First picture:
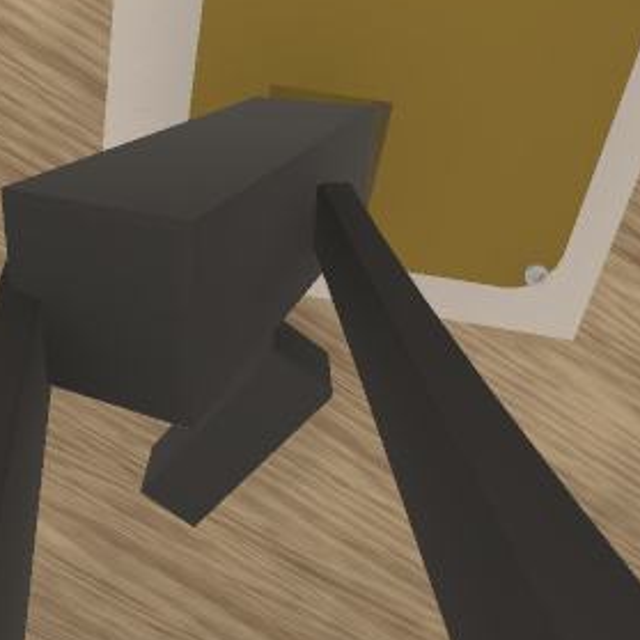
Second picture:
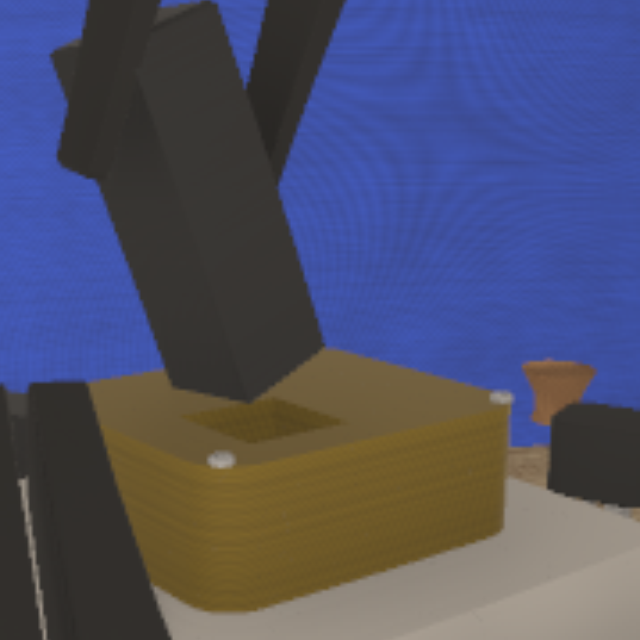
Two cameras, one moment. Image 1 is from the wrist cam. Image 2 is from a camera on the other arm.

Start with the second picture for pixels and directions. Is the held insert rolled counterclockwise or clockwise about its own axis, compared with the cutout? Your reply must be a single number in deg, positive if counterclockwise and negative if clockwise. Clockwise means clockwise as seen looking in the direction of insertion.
7
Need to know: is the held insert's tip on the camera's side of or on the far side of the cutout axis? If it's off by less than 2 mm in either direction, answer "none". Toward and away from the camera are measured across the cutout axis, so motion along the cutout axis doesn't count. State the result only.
none
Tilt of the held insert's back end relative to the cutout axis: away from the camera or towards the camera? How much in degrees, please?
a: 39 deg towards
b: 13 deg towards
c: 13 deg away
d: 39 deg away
b
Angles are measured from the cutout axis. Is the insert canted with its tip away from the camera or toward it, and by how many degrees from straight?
Tip away from the camera, 13°
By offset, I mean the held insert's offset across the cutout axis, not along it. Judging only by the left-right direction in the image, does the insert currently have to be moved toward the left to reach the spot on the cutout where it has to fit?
No
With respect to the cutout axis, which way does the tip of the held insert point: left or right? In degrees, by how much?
right, 16 deg
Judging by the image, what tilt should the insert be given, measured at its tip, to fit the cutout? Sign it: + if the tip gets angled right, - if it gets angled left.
-16°
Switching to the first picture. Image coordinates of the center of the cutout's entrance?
[319, 152]
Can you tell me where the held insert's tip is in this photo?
[310, 159]
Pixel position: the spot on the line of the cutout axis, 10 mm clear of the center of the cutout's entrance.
[321, 163]
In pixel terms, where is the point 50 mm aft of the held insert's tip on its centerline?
[223, 219]
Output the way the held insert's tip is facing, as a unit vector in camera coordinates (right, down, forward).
[0.44, -0.30, 0.85]
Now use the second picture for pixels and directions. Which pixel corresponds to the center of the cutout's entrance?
[263, 419]
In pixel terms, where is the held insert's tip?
[249, 370]
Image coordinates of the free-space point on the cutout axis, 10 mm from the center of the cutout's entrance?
[262, 380]
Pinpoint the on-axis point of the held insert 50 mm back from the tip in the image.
[187, 185]
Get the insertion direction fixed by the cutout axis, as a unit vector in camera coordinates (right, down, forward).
[0.05, 0.96, 0.29]
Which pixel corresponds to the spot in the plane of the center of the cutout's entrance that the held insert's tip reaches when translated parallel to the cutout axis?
[249, 420]
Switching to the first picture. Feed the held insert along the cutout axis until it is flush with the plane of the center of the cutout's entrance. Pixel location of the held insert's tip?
[309, 145]
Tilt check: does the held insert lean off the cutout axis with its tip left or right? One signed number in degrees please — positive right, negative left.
19
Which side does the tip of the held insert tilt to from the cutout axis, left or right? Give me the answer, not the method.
right
